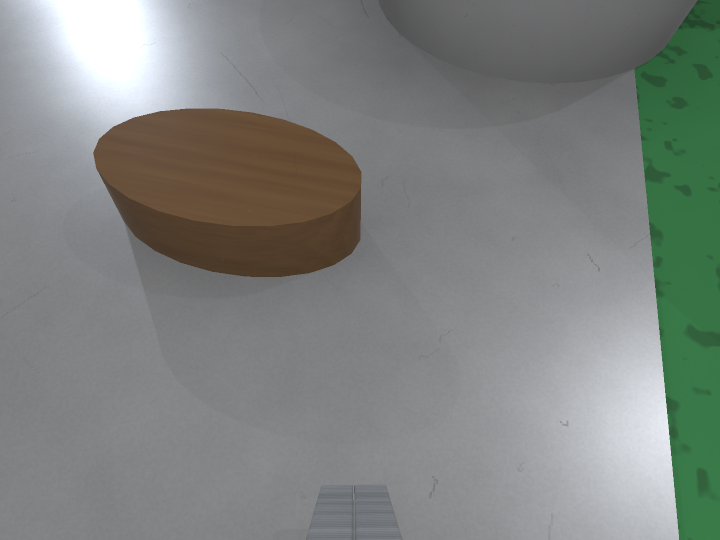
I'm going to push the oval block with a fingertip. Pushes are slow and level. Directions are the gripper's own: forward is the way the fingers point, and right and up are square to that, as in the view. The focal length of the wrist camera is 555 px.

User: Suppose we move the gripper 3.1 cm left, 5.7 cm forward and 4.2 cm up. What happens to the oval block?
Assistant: It slides along with almost no turn.
